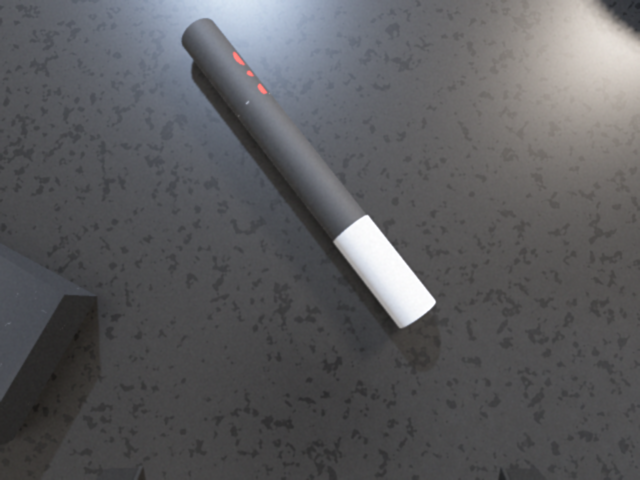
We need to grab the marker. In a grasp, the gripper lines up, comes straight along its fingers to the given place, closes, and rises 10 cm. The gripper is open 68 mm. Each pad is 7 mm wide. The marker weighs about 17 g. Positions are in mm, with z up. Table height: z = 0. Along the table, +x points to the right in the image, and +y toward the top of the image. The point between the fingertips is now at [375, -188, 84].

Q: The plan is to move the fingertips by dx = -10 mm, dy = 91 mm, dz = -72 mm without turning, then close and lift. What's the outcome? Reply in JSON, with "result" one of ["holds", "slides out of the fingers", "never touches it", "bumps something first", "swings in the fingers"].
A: {"result": "slides out of the fingers"}

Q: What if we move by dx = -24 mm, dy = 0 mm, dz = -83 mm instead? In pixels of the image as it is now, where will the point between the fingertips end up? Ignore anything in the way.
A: [258, 395]

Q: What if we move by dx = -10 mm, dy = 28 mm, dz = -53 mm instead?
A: [291, 322]

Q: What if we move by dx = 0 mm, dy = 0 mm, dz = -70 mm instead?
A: [321, 403]

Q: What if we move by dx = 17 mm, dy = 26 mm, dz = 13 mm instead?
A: [419, 345]
